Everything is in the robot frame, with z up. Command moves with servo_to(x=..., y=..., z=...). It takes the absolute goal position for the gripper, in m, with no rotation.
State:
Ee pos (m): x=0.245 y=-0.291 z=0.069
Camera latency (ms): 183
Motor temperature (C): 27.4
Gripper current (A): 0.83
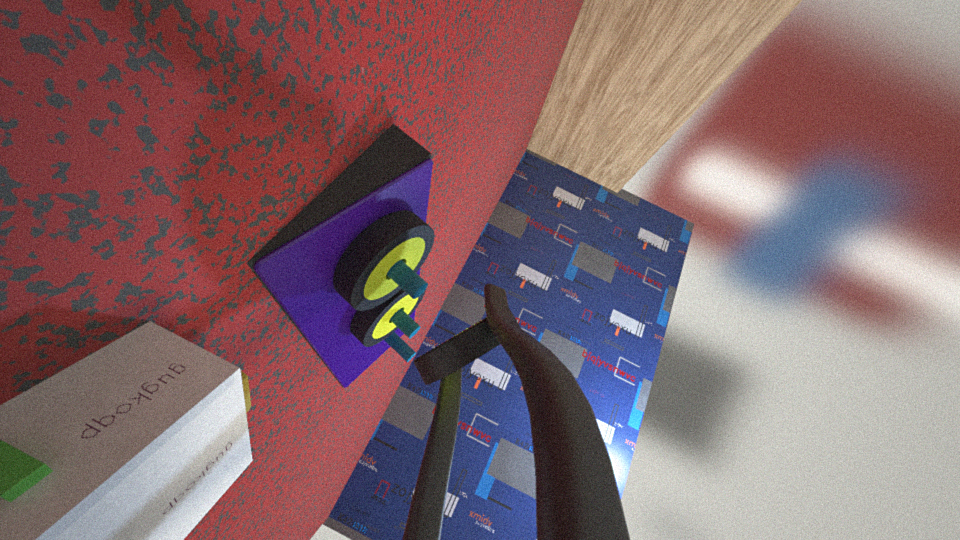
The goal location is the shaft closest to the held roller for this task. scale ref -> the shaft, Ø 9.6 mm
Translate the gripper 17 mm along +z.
servo_to(x=0.245, y=-0.291, z=0.086)
